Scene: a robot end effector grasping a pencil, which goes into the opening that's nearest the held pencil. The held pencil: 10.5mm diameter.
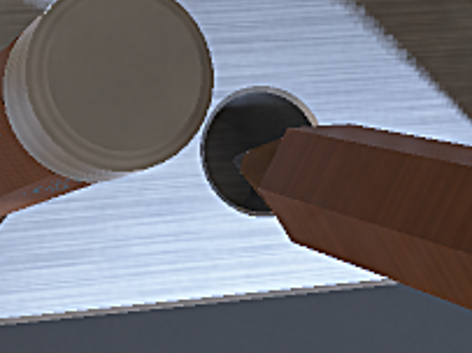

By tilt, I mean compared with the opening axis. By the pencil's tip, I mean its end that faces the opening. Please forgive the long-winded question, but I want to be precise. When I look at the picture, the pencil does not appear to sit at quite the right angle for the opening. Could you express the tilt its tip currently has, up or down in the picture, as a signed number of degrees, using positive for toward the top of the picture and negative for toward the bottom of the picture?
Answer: +11°
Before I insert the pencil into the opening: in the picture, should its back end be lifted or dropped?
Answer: Lifted
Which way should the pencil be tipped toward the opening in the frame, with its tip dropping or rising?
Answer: dropping
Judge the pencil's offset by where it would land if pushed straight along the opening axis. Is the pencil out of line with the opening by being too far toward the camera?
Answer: Yes
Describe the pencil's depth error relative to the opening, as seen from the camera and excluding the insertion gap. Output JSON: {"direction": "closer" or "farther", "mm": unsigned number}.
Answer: {"direction": "closer", "mm": 6}
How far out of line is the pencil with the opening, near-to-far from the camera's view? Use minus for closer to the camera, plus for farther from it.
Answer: -6 mm
